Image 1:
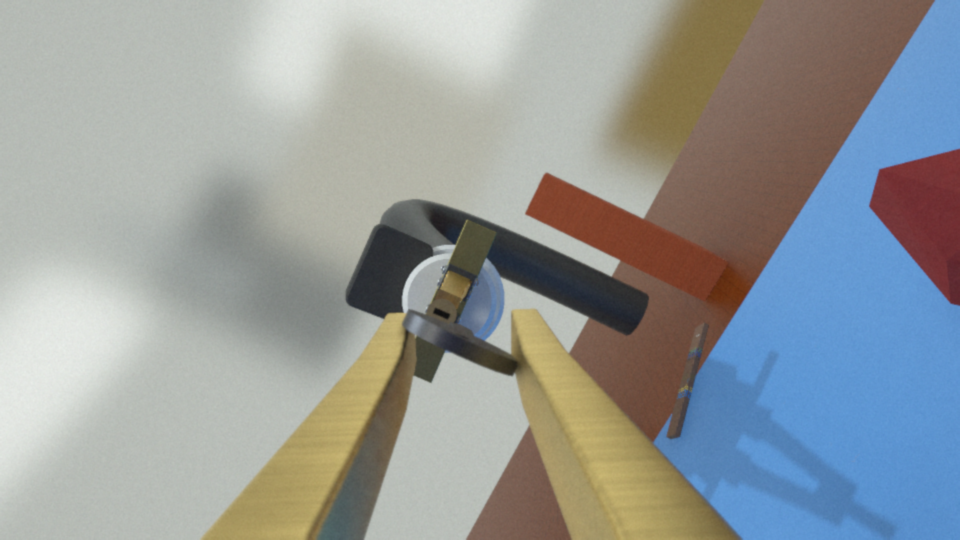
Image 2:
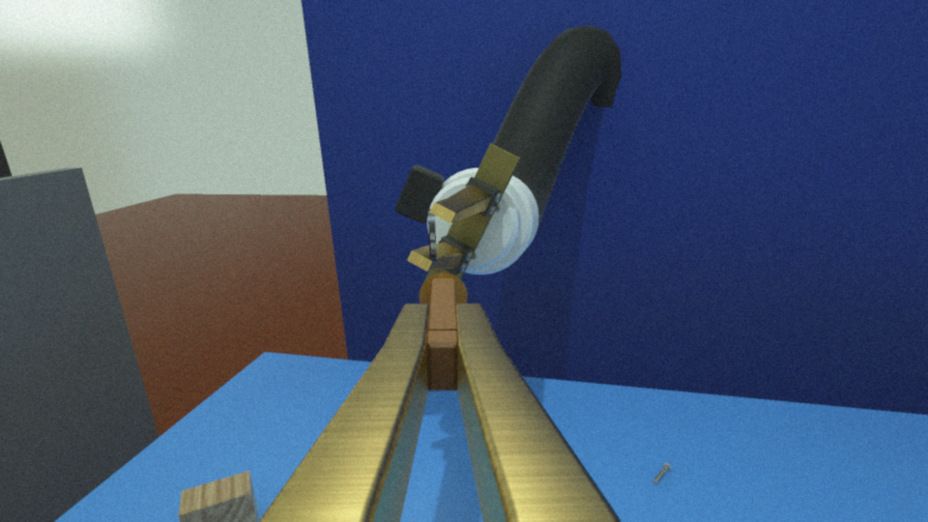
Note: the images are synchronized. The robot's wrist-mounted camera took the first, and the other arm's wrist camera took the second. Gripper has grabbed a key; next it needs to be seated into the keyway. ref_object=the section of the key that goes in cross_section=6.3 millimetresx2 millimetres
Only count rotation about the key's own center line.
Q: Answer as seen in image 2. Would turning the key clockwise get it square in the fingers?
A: yes

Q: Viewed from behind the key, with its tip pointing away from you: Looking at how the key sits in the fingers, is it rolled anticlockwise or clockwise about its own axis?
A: clockwise
